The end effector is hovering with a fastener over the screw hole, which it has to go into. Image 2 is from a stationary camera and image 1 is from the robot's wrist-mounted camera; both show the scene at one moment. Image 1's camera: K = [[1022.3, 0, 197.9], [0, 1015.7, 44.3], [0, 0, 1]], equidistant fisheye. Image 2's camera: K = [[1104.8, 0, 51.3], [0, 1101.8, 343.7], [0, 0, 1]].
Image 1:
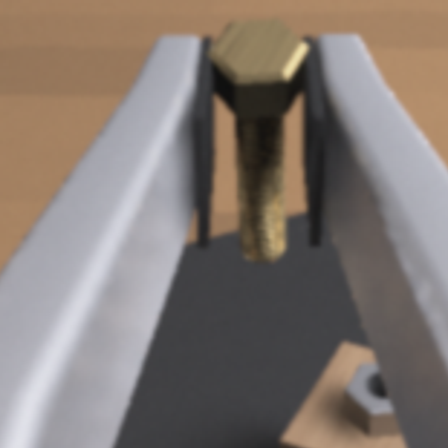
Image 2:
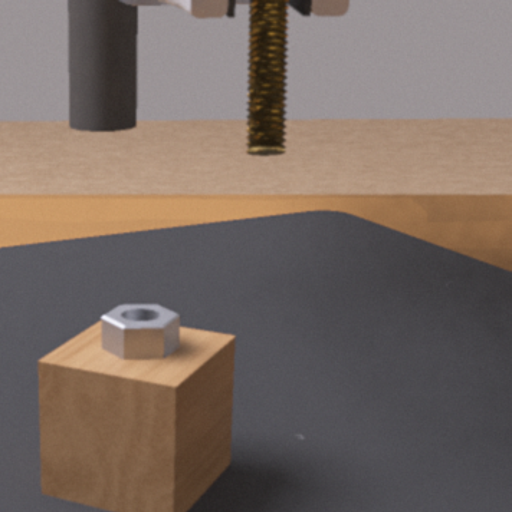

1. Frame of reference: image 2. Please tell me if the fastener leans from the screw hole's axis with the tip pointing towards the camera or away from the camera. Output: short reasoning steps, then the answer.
If it were straight, the fastener would be seen about 79° from end-on
It's seen about 99° from end-on
Its tail end leans 99 - 79 = 20° away from the camera, so its tip points towards the camera
So: Towards
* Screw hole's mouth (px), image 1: [386, 385]
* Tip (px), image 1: [262, 245]
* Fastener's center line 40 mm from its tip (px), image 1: [258, 90]
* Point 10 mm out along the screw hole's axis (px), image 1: [390, 347]
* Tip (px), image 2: [265, 153]
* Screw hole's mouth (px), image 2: [140, 314]
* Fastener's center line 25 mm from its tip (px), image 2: [268, 26]
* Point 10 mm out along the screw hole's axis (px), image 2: [141, 269]
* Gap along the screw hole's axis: 34.1 mm
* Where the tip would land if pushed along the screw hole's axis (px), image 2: [258, 316]
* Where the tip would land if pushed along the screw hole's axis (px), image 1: [261, 384]
